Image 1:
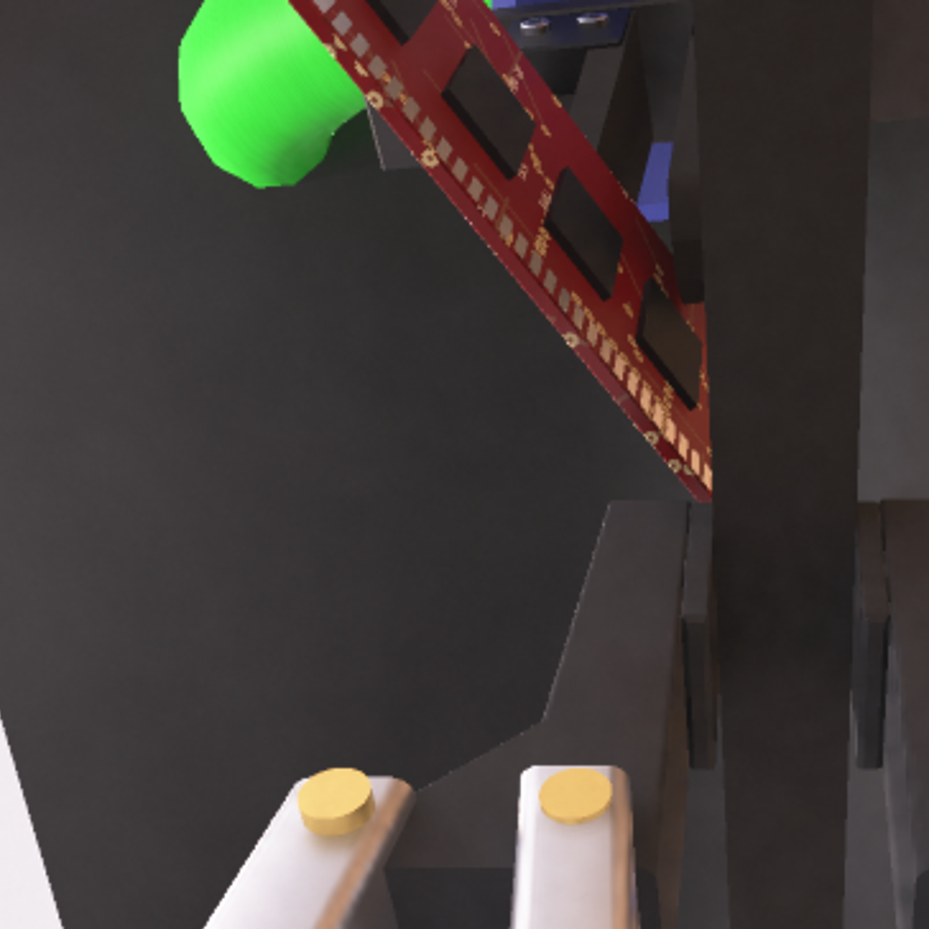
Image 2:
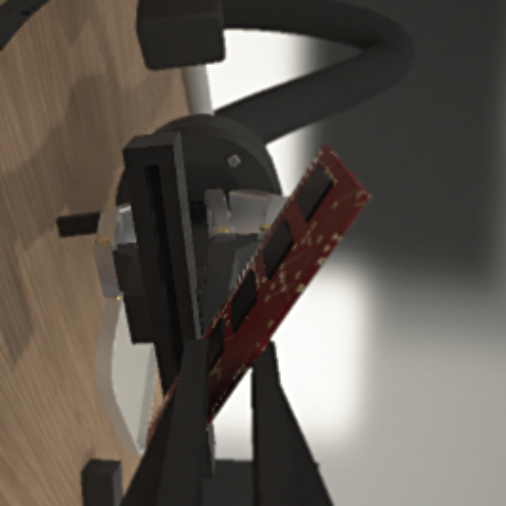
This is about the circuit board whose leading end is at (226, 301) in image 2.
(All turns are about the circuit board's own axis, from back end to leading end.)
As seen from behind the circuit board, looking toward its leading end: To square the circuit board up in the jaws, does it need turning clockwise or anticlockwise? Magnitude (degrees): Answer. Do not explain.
28° anticlockwise
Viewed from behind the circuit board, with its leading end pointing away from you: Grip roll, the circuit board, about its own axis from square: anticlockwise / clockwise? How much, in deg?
28° clockwise
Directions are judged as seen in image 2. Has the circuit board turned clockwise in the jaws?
yes
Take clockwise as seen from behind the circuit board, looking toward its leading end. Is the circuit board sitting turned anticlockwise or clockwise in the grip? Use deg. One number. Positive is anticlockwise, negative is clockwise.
-28
